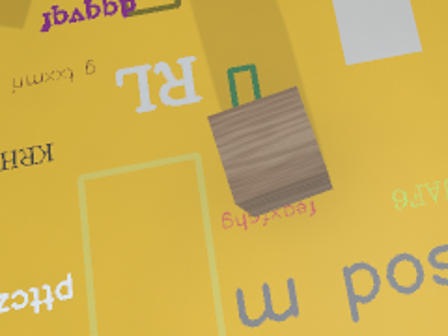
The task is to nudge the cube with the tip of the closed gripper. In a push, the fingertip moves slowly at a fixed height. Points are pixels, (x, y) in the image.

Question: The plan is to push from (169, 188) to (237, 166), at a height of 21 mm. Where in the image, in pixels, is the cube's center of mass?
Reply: (274, 155)

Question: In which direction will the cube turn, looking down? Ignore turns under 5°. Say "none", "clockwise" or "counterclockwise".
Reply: none
